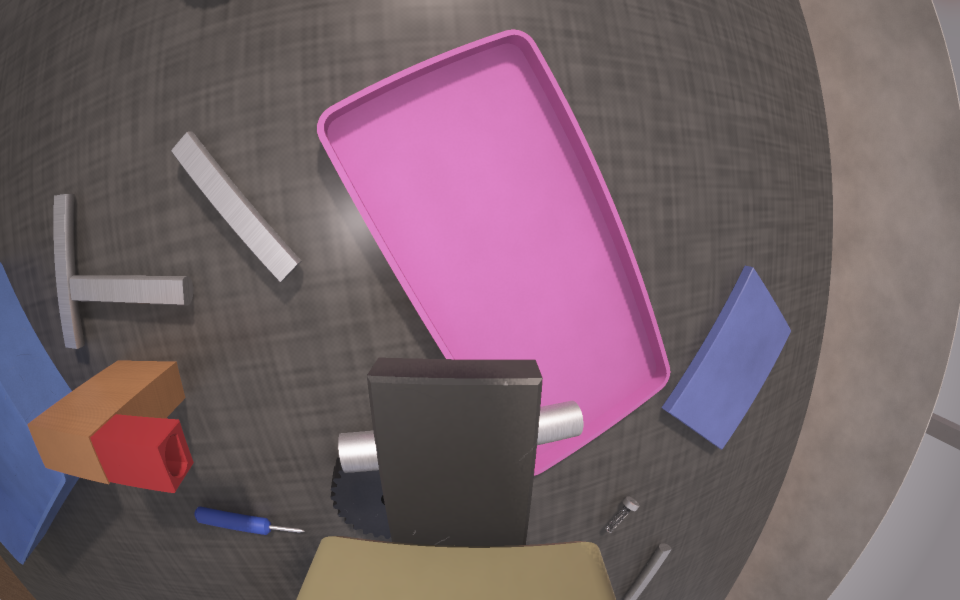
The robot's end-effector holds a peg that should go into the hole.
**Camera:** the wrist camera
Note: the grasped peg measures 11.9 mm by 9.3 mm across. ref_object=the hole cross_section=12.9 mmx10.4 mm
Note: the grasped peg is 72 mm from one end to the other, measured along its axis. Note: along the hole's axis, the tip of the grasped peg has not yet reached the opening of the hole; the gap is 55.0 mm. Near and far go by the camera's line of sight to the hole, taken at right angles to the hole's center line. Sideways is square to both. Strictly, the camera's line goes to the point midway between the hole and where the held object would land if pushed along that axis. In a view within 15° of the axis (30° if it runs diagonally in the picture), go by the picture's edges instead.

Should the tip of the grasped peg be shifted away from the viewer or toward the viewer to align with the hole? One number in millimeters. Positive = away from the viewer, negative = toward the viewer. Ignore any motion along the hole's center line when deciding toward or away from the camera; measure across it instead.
-3.1
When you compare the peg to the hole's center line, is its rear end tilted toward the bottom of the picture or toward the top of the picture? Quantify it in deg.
2.3 degrees up
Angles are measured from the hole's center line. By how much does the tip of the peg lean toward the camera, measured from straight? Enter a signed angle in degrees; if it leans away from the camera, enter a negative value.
-1.5°
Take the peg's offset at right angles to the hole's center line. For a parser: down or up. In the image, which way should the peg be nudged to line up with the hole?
down
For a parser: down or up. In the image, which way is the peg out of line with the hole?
up
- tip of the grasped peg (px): (342, 453)
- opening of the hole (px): (176, 455)
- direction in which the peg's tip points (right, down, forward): [-0.97, 0.09, -0.22]
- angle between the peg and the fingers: 103.3 degrees
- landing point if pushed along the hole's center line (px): (181, 448)
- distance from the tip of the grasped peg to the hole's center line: 3.9 mm
